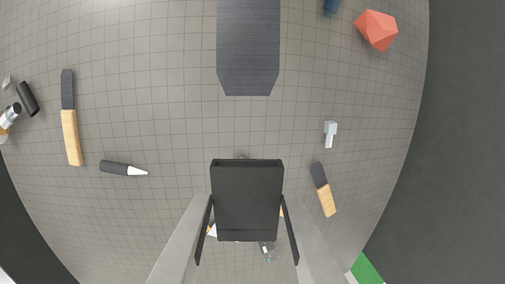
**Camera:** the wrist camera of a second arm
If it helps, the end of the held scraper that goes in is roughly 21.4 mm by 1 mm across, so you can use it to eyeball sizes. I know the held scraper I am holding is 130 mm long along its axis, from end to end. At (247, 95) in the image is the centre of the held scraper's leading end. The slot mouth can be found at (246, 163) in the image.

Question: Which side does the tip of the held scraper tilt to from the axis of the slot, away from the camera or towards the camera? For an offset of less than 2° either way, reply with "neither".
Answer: neither
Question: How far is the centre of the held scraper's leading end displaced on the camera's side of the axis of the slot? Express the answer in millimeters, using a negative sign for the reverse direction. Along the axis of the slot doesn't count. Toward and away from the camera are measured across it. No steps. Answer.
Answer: 1
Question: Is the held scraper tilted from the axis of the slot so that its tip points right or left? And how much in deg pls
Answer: right, 0.2°
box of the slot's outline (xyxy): [214, 160, 279, 165]
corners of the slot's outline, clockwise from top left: (216, 160), (277, 160), (279, 165), (214, 165)
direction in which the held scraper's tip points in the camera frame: [-0.01, 0.94, 0.35]
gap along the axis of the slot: 26 mm
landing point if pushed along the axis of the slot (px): (247, 164)
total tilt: 0.2°
